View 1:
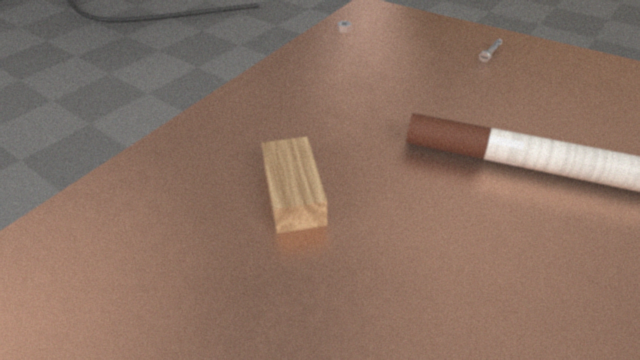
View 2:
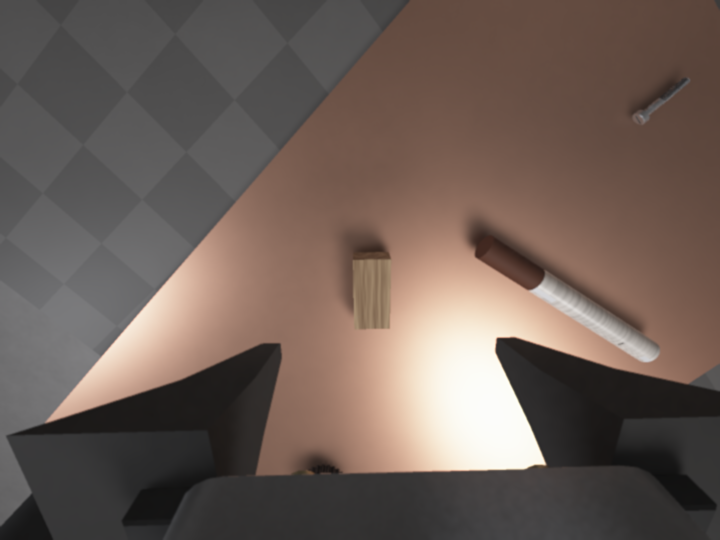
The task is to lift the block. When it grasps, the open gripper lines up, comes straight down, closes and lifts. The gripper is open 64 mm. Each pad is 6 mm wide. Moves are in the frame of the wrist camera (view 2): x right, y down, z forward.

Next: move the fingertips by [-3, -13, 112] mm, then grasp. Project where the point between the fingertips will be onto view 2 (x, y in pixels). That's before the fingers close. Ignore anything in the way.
[369, 285]

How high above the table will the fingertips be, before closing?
8 mm

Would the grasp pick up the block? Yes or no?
Yes

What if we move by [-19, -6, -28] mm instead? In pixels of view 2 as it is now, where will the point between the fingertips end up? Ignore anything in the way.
[312, 347]

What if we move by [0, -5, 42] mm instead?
[380, 314]

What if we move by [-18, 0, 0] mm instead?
[327, 346]
